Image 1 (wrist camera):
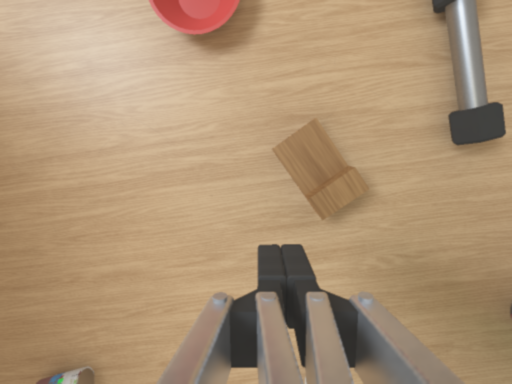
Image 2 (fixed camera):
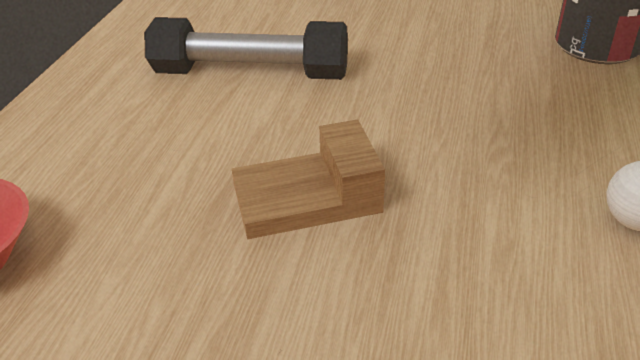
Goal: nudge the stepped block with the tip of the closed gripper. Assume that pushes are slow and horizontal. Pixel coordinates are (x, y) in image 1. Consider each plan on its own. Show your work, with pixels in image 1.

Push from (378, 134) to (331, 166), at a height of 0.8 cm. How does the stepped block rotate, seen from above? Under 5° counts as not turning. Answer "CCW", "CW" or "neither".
Center of mass: (322, 175)
Looking along the push, its line passes 0.1 cm right of the center of mass.
That leaves almost no lever to turn it.
Answer: neither

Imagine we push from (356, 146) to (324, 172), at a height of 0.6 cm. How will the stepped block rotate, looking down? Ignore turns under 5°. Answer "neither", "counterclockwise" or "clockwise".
Center of mass: (322, 175)
The line of the push goes through the center of mass.
That leaves almost no lever to turn it.
Answer: neither

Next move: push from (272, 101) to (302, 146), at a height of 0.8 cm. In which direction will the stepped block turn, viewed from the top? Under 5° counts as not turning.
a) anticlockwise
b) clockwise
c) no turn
Center of mass: (322, 175)
Looking along the push, its line passes 0.1 cm left of the center of mass.
That leaves almost no lever to turn it.
Answer: c

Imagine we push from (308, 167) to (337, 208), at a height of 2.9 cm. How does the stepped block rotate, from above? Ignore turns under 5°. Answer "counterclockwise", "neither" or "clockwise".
Center of mass: (322, 175)
Looking along the push, its line passes 0.9 cm right of the center of mass.
Pushing on the right turns it counterclockwise.
Answer: counterclockwise

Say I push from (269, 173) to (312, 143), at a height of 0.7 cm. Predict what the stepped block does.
Center of mass: (322, 175)
Looking along the push, its line passes 3.4 cm left of the center of mass.
Pushing on the left turns it clockwise.
Answer: It slides, and turns clockwise by about 50° (seen from above).
